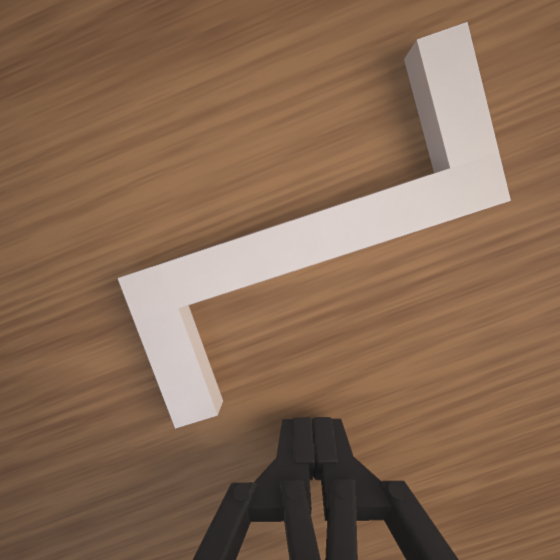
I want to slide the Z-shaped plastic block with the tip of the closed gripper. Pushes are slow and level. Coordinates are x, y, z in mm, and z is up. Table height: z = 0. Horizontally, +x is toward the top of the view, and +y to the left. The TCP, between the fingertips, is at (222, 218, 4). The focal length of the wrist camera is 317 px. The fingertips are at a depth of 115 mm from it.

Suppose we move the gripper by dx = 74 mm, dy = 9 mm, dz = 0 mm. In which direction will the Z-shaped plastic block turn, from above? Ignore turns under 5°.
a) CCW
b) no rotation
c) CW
c
